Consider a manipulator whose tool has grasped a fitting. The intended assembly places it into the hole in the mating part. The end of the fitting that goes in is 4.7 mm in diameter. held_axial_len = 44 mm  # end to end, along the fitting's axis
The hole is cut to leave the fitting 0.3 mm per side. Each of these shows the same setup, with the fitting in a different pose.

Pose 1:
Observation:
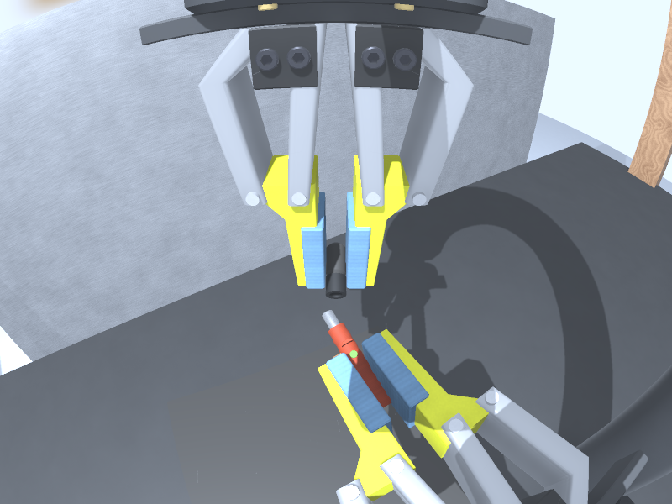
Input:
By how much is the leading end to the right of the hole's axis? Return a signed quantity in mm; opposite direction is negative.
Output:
-4
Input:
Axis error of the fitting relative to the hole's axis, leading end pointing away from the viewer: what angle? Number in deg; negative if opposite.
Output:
+1
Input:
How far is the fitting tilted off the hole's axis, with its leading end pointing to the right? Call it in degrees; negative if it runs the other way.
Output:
-30
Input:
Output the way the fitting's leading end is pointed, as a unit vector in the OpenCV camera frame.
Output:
[-0.50, -0.76, 0.42]
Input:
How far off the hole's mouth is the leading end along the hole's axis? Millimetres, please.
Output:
8 mm

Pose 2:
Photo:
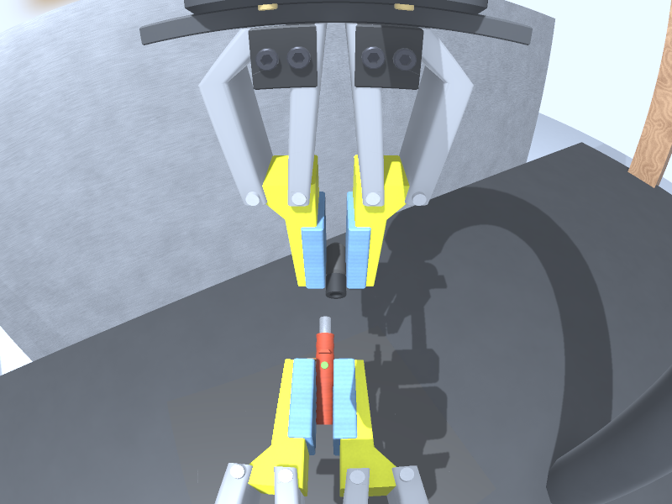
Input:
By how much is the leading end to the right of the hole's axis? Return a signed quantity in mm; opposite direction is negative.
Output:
-4
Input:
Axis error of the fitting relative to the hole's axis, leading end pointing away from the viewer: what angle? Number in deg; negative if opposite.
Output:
0
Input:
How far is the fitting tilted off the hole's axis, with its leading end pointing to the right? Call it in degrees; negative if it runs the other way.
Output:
0
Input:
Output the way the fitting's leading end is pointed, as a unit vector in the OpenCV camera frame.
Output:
[0.00, -0.88, 0.48]
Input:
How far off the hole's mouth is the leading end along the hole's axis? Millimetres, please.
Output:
9 mm
